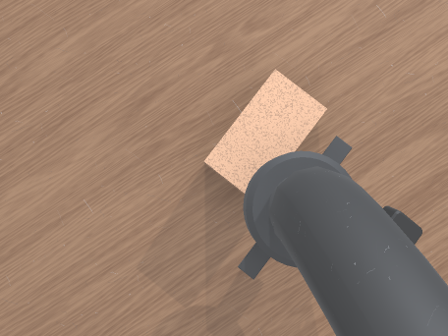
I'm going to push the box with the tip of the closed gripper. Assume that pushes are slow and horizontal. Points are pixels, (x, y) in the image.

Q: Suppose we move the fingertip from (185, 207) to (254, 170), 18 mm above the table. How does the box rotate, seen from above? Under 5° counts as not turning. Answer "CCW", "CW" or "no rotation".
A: CCW
